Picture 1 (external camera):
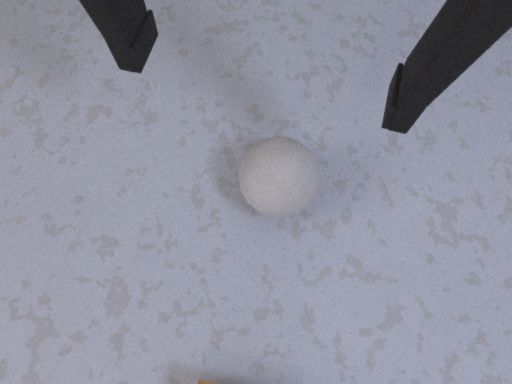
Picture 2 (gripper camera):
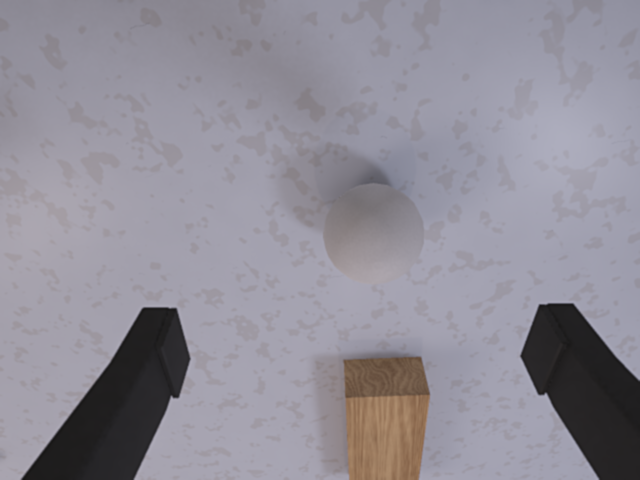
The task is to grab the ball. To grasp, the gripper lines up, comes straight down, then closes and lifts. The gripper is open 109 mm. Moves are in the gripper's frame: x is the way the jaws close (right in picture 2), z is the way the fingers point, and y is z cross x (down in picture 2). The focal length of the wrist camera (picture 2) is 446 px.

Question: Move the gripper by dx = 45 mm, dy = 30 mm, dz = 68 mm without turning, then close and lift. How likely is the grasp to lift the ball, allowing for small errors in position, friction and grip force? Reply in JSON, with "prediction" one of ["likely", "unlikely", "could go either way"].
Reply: {"prediction": "could go either way"}

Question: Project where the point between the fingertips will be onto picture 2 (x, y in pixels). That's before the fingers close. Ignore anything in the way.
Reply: (438, 268)
